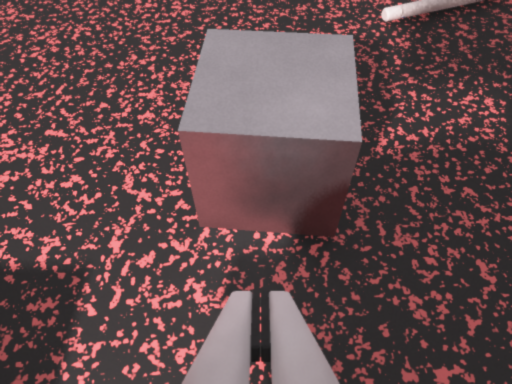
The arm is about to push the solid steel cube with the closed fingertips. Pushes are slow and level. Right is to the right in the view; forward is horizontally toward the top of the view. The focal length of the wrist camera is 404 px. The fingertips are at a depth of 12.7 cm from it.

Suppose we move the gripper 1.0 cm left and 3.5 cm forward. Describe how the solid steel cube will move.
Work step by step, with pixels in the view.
The push goes from (260, 296) to (232, 203).
In the view, it goes mostly up.
The center of mass is at (272, 135). Projected to the push's height, it's at (271, 165).
The push's line passes left of the center of mass.
Pushing up, left of the center of mass, turns it clockwise.
Answer: It slides, and turns clockwise by about 5° (seen from above).
